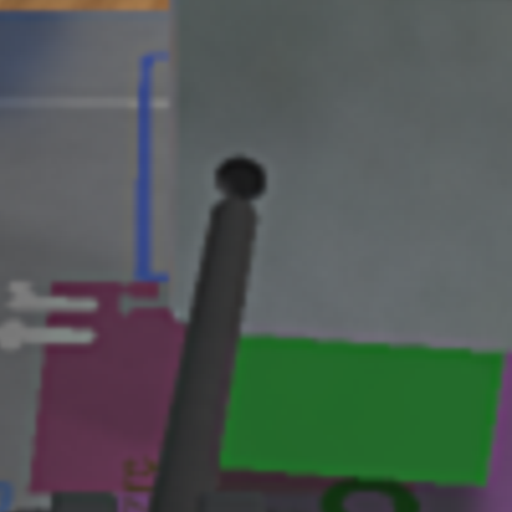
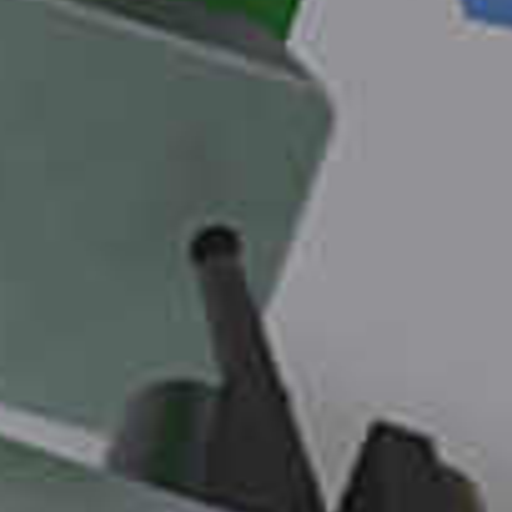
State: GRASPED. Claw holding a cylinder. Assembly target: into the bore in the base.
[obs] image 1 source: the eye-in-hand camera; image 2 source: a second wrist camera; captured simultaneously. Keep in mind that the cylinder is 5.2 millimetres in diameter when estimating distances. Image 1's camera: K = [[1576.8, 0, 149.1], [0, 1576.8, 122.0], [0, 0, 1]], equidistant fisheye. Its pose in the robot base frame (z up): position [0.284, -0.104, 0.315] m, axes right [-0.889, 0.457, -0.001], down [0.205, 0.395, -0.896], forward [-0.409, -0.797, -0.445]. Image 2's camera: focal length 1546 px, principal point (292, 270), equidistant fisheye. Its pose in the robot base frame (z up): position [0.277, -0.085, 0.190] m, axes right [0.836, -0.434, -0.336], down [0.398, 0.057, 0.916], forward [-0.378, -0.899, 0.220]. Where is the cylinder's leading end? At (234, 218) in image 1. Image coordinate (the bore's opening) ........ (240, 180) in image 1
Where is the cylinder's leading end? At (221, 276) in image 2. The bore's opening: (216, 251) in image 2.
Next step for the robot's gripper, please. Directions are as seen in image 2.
It's lined up and straight, so slide it straight in.
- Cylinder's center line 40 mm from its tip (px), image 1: (192, 443)
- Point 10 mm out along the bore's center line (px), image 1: (232, 224)
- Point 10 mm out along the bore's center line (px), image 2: (223, 275)
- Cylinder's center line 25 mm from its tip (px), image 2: (242, 352)
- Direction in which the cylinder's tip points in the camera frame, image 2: [-0.12, -0.28, 0.95]
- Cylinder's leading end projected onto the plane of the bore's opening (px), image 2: (214, 253)
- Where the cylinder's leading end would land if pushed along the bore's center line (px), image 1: (241, 177)
